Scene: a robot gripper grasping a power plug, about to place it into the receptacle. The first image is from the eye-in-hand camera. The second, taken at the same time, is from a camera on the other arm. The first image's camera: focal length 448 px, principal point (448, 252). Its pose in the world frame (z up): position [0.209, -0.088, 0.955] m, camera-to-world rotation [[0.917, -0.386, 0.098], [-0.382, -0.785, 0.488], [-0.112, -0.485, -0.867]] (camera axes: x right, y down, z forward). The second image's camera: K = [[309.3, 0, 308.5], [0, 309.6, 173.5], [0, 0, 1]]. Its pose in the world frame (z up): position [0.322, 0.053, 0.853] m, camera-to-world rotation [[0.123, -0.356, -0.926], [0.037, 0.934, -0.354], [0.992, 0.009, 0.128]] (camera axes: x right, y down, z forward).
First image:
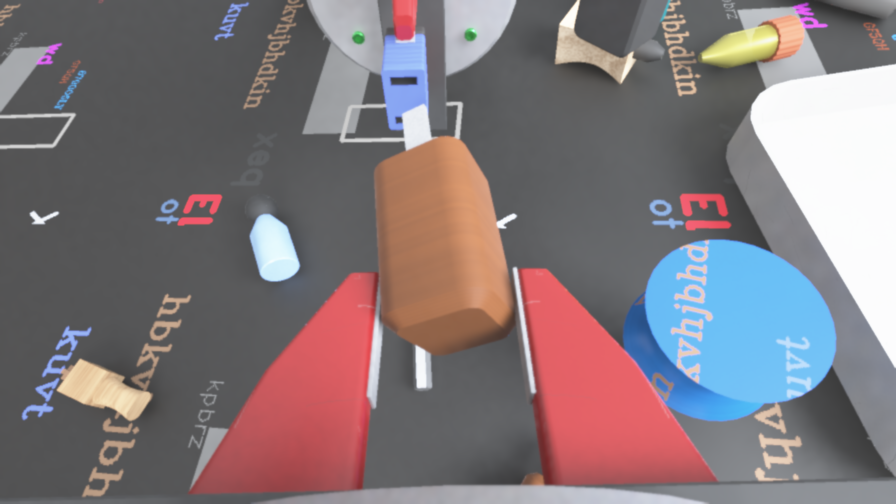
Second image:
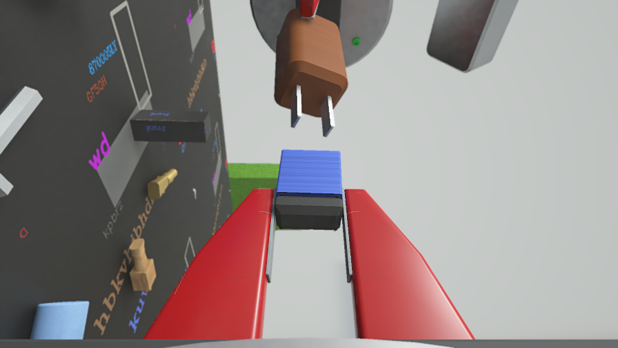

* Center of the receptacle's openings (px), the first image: (405, 101)
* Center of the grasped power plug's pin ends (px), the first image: (425, 126)
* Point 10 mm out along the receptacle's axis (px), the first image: (404, 123)
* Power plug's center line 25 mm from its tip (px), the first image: (436, 199)
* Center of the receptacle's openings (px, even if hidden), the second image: (310, 162)
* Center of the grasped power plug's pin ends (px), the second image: (312, 127)
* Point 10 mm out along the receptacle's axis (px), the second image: (311, 142)
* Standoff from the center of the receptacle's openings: 11.6 mm
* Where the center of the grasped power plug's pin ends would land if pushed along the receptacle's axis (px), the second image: (311, 150)
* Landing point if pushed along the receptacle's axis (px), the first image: (425, 99)
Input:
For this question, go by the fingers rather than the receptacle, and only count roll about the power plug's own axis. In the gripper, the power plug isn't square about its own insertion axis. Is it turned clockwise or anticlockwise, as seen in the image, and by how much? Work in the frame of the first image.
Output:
anticlockwise, 24°
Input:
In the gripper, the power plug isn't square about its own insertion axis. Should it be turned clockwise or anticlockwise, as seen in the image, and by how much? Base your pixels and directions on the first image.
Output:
clockwise, 24°
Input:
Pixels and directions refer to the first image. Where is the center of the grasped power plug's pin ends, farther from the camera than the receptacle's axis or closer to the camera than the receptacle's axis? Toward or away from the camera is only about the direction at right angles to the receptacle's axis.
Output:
Closer
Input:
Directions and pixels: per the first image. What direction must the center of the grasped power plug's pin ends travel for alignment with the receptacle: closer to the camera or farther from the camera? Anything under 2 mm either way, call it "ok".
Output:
ok
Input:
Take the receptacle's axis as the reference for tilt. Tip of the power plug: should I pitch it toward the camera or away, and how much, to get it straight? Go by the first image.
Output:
Away, 4°
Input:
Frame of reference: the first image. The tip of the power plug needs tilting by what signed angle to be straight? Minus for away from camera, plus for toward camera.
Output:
-4°
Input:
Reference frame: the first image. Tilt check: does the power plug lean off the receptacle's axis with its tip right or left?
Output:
Left
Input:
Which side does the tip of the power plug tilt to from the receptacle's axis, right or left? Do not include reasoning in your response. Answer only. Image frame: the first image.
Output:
Left
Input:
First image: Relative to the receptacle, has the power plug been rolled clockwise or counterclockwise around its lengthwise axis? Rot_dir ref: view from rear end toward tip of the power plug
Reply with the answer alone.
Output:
Counterclockwise
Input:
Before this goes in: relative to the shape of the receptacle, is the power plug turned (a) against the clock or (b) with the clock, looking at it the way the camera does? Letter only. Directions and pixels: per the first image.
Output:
a
